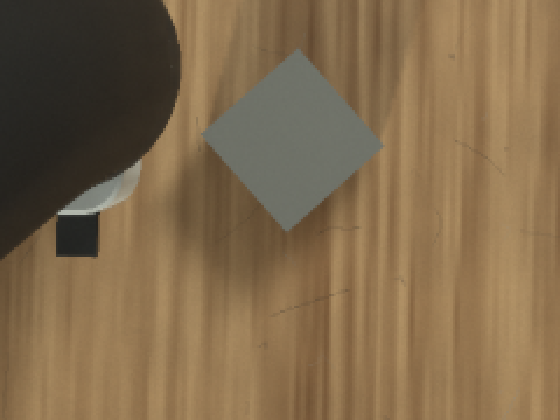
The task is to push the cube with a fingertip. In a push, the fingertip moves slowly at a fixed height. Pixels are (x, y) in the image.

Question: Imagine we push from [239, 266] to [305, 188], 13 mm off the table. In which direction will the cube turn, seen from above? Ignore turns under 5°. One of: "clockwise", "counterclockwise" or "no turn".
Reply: counterclockwise
